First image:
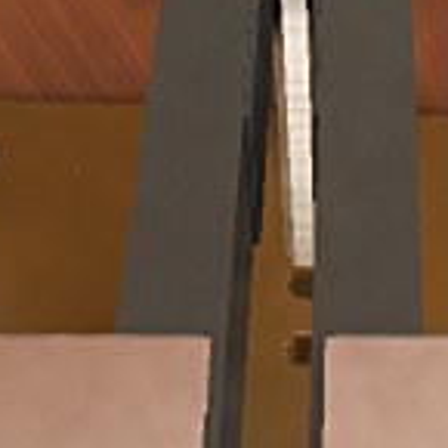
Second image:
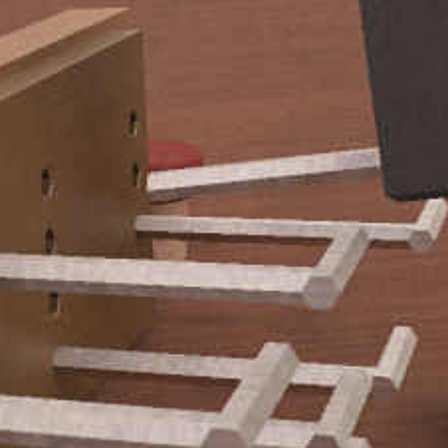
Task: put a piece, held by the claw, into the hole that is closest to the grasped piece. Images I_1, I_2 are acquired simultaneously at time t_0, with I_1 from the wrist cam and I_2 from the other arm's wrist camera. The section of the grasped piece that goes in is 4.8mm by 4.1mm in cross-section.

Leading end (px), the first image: [305, 251]
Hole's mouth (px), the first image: [306, 348]
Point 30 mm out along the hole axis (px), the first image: [314, 179]
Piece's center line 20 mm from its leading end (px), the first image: [301, 145]
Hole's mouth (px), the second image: [46, 183]
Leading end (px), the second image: [149, 186]
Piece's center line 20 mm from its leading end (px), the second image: [272, 173]
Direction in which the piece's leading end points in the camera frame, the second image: [-0.94, 0.10, 0.33]
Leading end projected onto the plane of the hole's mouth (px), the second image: [48, 184]
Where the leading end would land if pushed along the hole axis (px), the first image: [301, 346]

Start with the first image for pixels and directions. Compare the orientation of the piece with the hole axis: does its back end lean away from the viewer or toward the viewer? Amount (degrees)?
Toward, 7°

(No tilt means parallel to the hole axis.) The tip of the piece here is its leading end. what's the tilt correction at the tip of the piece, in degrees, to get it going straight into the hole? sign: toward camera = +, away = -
+7°
